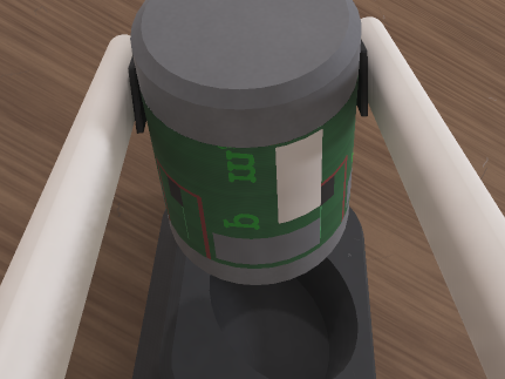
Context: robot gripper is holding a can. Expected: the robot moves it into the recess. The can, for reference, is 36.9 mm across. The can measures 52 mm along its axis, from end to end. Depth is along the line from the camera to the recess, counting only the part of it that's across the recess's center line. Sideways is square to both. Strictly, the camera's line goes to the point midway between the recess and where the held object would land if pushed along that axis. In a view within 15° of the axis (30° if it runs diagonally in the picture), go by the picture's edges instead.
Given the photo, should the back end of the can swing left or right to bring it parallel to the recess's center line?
right
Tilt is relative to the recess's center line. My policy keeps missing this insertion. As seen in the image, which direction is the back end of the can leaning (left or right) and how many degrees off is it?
Left, 21 degrees
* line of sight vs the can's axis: 35°
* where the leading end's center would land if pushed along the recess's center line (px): [211, 268]
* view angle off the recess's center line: 40°
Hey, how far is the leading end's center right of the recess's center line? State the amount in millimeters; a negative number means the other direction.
-17
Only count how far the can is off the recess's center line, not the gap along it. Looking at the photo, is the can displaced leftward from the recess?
Yes
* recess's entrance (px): [285, 300]
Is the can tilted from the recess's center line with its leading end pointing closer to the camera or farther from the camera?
farther
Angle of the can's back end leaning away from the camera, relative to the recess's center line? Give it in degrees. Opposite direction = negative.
-18
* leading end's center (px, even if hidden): [258, 206]
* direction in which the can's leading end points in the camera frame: [0.04, 0.76, 0.65]
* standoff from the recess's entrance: 25 mm
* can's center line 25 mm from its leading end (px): [252, 126]
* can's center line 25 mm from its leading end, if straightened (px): [315, 132]
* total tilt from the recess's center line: 28°
